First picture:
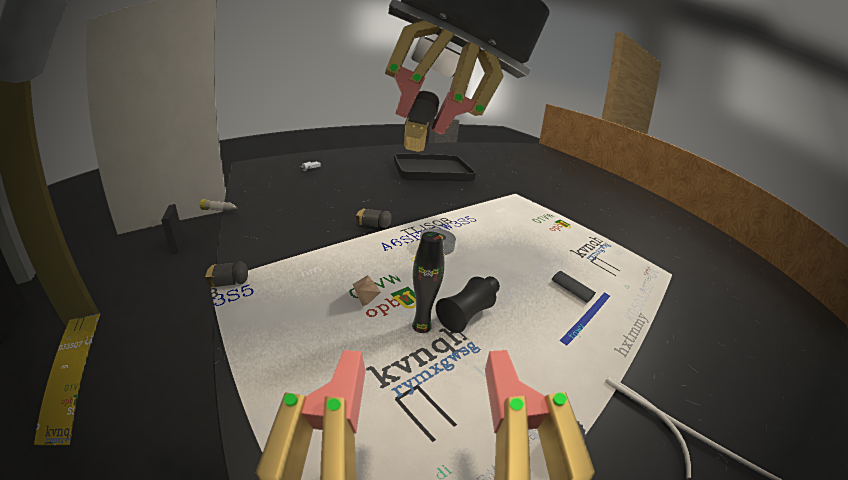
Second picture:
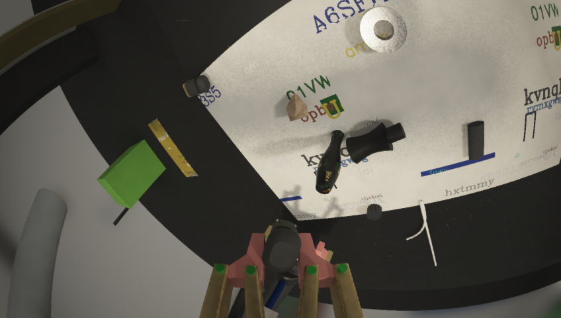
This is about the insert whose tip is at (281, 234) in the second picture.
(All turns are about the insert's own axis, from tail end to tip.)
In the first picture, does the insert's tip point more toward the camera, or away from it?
Toward
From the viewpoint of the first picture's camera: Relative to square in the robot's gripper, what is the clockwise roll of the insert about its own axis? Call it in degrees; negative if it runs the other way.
-17
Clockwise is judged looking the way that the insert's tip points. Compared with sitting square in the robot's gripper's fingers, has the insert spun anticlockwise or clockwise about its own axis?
Clockwise
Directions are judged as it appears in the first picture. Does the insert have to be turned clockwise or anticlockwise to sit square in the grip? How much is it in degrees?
Clockwise, 17 degrees
